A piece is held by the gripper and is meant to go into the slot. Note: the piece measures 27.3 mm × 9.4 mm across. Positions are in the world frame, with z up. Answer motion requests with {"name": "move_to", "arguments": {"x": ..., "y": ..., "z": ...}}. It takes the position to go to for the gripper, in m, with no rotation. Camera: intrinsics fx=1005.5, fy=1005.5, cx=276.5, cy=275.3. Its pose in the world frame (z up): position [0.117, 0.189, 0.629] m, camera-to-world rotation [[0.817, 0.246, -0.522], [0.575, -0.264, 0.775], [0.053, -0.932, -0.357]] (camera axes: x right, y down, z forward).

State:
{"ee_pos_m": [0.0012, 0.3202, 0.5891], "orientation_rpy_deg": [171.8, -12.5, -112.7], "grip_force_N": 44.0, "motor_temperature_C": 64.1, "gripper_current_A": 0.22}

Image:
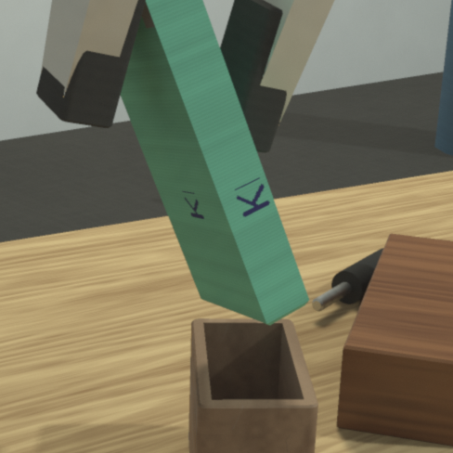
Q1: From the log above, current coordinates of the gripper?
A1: [0.0012, 0.3202, 0.5891]
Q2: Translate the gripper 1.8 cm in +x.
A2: {"name": "move_to", "arguments": {"x": 0.0192, "y": 0.3202, "z": 0.5891}}
